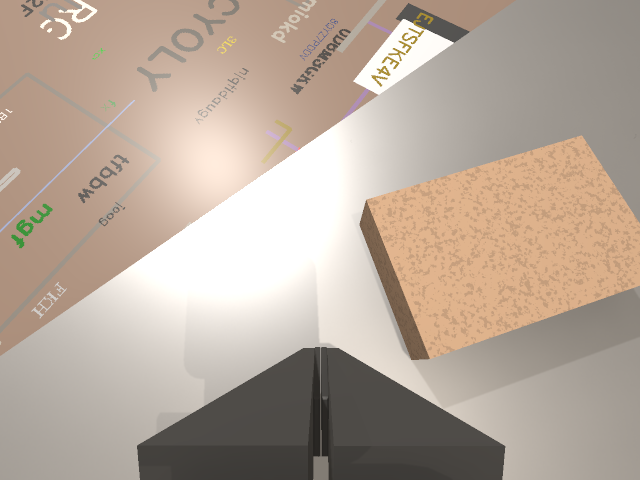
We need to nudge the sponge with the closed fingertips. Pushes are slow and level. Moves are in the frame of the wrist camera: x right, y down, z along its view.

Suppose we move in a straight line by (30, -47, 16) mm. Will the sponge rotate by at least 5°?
Yes.

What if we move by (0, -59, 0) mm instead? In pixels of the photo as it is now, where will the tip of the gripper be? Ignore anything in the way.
(320, 198)

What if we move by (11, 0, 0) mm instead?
(352, 370)
